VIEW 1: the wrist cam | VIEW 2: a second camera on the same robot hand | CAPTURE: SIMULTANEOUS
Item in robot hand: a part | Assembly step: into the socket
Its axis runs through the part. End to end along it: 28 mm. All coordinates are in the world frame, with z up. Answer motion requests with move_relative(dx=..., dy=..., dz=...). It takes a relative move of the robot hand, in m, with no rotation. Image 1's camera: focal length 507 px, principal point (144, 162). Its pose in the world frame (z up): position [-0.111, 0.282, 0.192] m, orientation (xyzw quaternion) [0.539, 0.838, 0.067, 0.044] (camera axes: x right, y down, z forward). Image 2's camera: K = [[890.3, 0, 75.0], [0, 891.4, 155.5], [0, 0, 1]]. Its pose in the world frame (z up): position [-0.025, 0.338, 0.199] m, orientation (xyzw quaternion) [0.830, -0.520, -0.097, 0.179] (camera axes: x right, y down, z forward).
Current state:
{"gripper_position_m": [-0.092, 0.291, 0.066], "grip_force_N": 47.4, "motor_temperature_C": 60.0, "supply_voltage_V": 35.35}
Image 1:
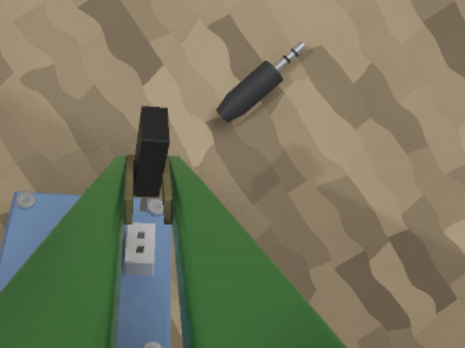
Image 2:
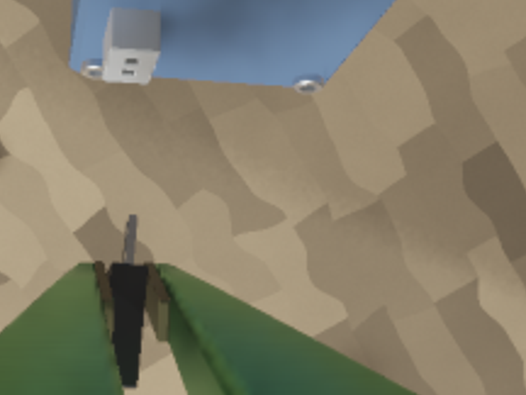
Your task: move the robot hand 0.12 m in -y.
move_relative(dx=0.000, dy=-0.120, dz=0.000)
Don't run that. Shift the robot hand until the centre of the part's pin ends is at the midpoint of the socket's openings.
move_relative(dx=0.018, dy=0.007, dz=-0.025)
